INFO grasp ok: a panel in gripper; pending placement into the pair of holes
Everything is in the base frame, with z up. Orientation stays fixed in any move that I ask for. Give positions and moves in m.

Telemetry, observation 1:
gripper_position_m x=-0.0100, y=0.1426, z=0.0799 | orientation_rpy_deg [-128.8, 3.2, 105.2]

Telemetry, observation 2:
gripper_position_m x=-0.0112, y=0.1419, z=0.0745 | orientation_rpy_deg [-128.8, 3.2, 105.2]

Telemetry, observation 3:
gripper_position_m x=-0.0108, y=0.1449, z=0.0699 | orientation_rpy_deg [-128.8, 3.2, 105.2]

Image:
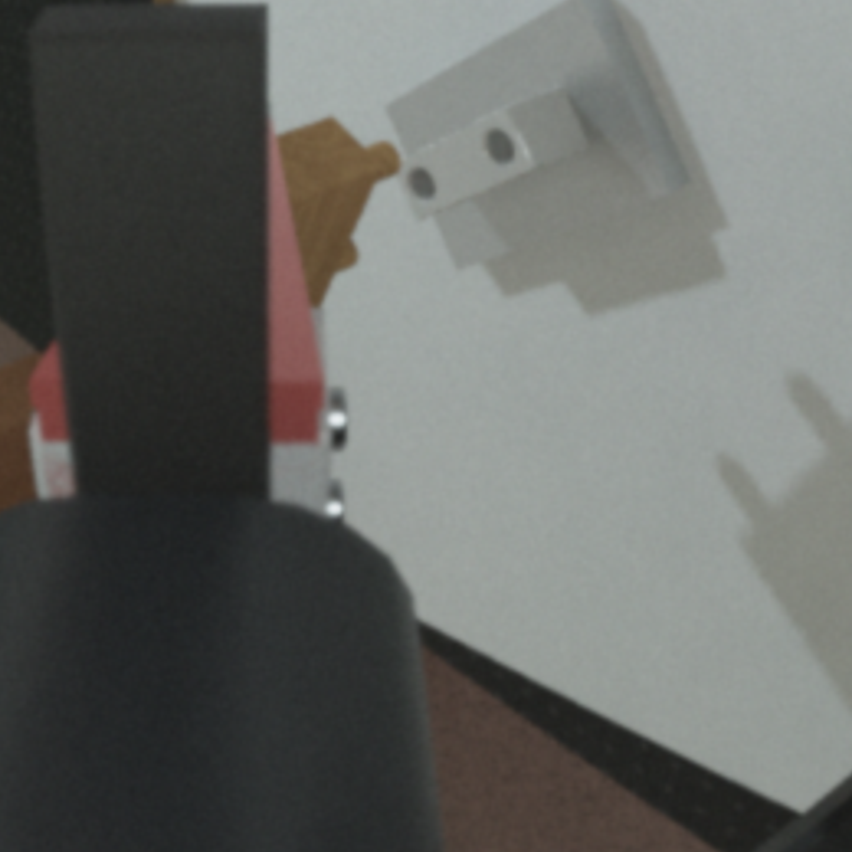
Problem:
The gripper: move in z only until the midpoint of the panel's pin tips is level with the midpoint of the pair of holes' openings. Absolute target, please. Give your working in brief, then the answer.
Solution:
Now at x=-0.0108, y=0.1449, z=0.0699
Move by x=0.0000, y=0.0000, z=-0.0219
x: -0.0108 + 0.0000 = -0.0108
y: 0.1449 + 0.0000 = 0.1449
z: 0.0699 - 0.0219 = 0.0480
Final answer: x=-0.0108, y=0.1449, z=0.0480
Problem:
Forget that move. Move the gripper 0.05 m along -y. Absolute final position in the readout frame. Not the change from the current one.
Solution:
x=-0.0108, y=0.0949, z=0.0699
